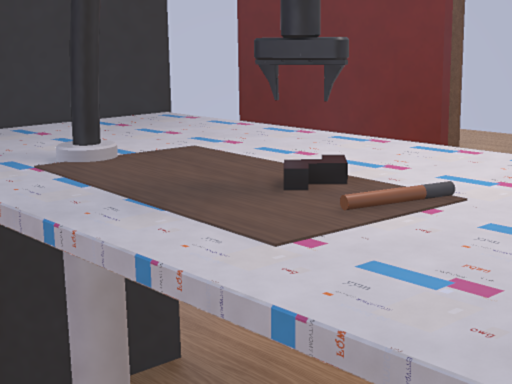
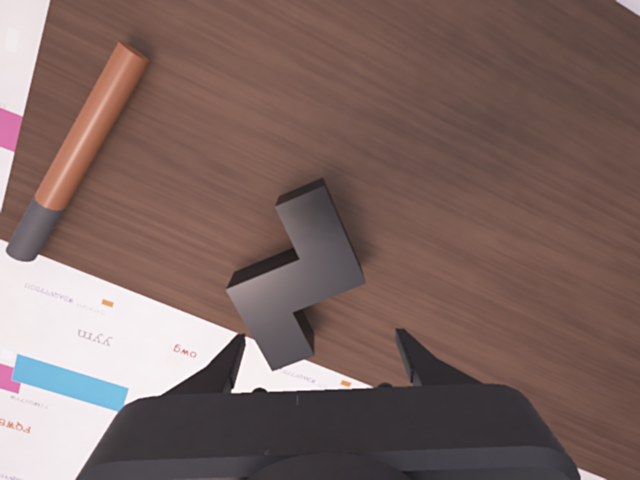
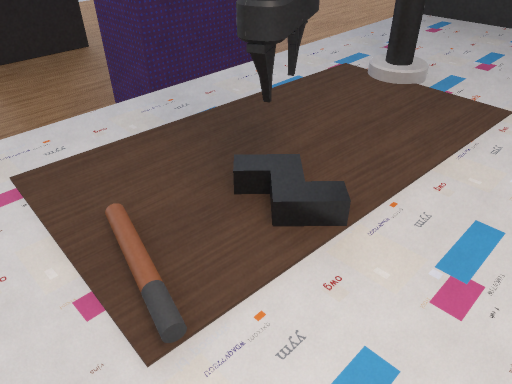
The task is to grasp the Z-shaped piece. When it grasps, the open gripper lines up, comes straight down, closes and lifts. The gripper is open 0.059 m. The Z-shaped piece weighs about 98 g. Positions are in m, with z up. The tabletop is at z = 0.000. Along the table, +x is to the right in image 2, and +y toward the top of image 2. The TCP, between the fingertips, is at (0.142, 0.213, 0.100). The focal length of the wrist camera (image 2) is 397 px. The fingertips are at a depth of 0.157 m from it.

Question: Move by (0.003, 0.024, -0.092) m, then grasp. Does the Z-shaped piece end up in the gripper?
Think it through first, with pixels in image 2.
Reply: Open fingertips: (273, 216) and (372, 213)
Their height above the table: 0.008 m
Way in: clear.
The fingers overlap it by 0.018 m from their tips.
Width at the pads: 0.031 m
Once gripped, the pads press on it about 15° from head-on.
Weight: about 98 g
Center of mass: (296, 277), 0.039 m horizontally from the middle of where it's gripped
The pads can hold that.
Answer: Yes.
